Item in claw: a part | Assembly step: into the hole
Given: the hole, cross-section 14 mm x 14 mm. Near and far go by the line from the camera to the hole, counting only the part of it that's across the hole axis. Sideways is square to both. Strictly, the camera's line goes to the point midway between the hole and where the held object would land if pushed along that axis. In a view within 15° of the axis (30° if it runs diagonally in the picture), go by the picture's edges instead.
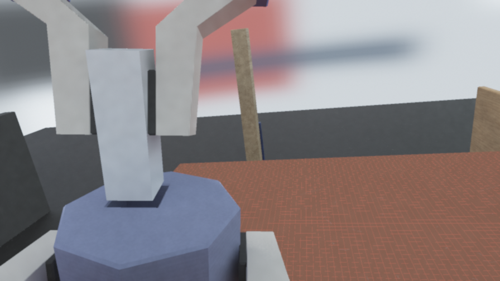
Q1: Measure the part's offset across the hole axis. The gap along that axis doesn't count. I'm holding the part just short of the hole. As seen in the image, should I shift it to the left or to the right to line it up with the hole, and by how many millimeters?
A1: To the right, 0.6 mm
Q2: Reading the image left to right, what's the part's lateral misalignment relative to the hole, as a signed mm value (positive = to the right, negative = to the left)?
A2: -0.6 mm
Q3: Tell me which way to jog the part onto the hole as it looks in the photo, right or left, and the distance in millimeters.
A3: Right, 0.6 millimeters
